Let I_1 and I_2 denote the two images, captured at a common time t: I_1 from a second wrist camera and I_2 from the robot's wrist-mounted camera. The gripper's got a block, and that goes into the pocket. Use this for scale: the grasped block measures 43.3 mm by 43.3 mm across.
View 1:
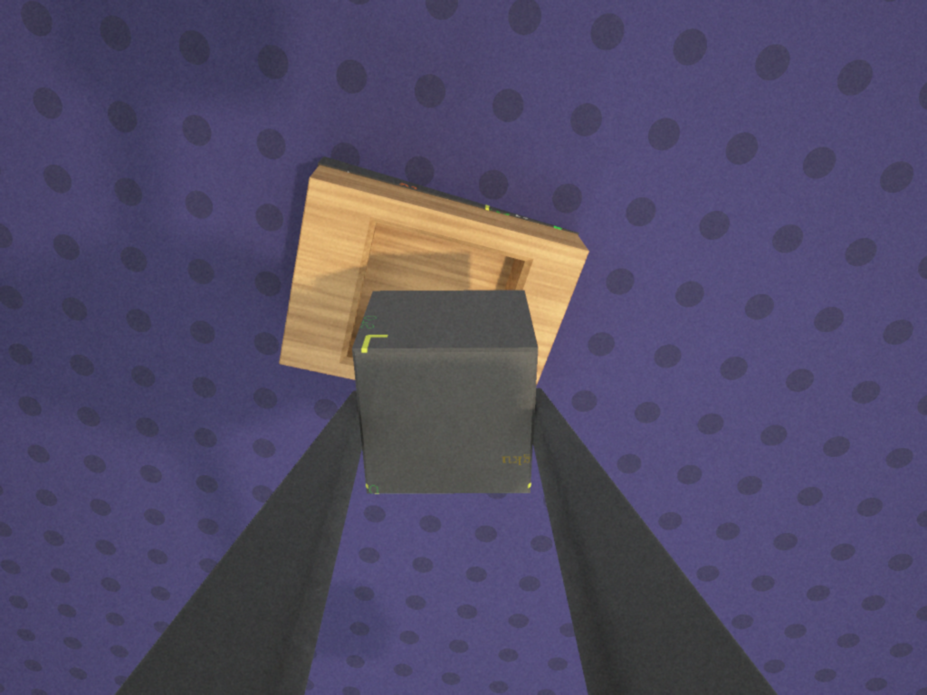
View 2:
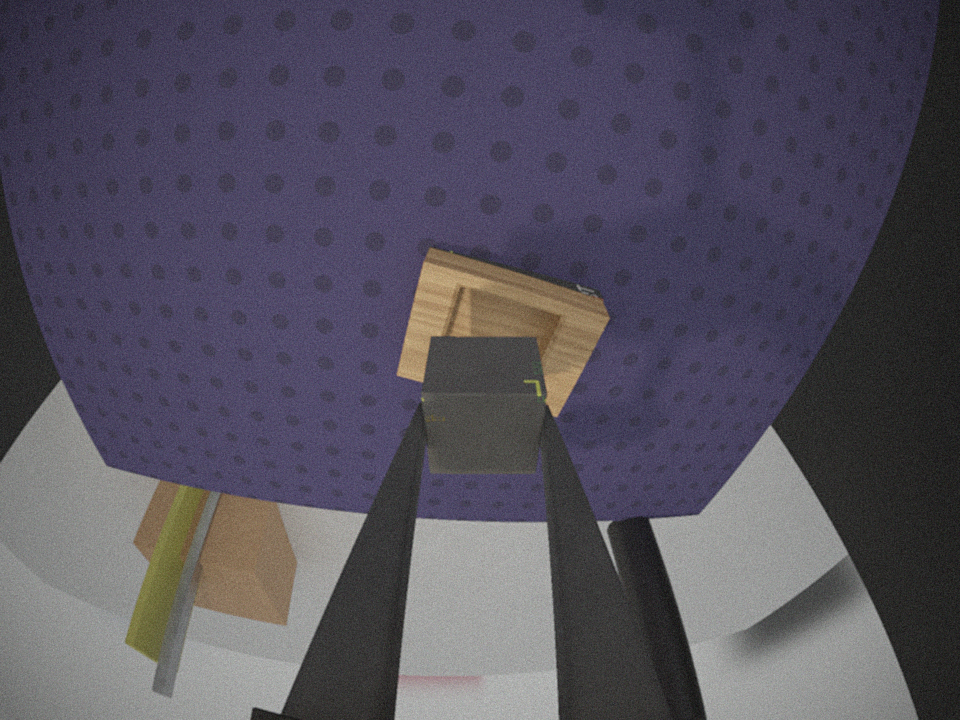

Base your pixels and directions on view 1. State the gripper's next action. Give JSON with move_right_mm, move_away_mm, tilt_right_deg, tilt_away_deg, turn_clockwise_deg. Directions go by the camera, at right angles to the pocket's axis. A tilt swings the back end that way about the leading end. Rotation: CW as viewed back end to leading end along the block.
{"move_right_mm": -5.0, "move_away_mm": -1.7, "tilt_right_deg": 3, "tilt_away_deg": 1, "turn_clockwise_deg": 16}
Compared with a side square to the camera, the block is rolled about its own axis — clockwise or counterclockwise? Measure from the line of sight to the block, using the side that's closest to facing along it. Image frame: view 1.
counterclockwise
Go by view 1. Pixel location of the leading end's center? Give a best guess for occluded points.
[450, 356]
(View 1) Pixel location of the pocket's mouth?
[432, 312]
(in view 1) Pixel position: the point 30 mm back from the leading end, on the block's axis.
[447, 410]
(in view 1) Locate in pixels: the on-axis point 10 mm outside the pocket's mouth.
[433, 325]
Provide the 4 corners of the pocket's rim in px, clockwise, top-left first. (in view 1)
[375, 224], [526, 263], [482, 389], [345, 359]
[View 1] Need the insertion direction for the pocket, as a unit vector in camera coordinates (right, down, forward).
[-0.05, -0.46, 0.88]
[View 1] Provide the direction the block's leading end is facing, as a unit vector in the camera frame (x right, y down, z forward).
[0.00, -0.45, 0.89]
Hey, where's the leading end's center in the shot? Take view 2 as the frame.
[483, 377]
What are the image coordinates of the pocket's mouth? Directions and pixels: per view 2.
[495, 346]
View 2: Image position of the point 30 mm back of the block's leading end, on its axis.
[483, 425]
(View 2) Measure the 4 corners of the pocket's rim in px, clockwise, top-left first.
[459, 287], [562, 318], [525, 396], [434, 371]
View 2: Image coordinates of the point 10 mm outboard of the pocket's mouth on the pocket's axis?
[495, 357]
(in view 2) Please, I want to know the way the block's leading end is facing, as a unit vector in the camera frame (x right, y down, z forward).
[0.00, -0.58, 0.81]
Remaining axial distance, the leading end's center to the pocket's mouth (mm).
27.9 mm
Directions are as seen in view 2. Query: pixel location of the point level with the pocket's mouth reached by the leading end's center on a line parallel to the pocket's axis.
[485, 342]
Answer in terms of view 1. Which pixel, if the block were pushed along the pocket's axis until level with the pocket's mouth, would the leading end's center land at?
[447, 317]
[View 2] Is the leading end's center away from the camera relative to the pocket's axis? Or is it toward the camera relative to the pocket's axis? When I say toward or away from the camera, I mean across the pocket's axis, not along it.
toward
